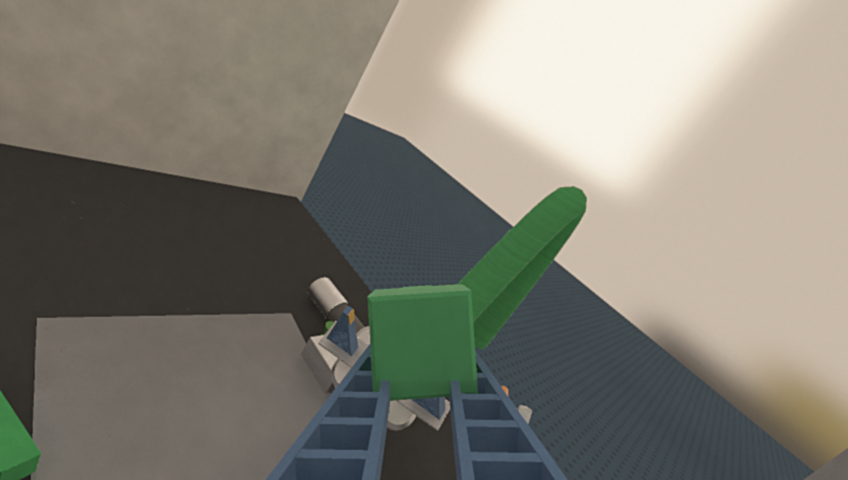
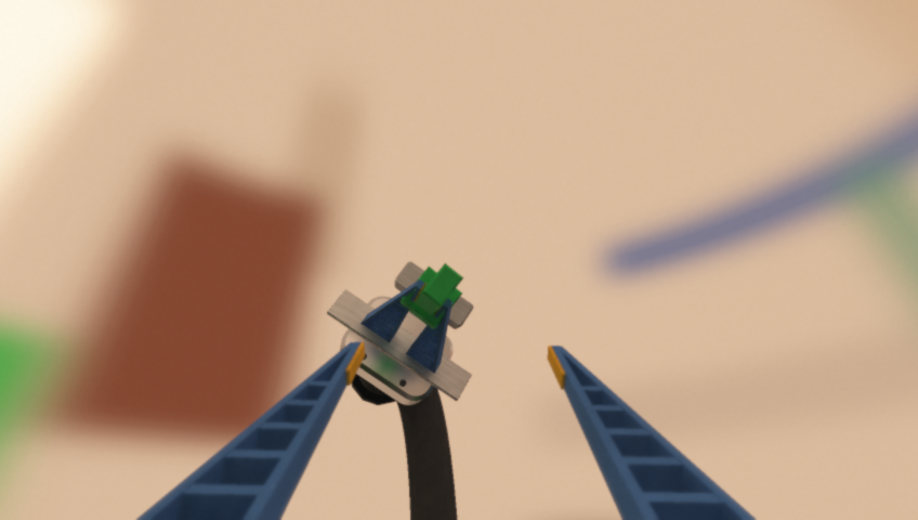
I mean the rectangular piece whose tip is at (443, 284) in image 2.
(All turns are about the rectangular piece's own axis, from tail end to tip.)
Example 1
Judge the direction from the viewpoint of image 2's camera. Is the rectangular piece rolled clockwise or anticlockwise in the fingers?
Clockwise
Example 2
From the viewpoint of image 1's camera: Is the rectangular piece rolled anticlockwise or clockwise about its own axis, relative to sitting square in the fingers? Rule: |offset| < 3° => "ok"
Anticlockwise
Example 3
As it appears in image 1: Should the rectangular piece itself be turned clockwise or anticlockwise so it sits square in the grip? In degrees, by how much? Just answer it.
Clockwise, 4.6°
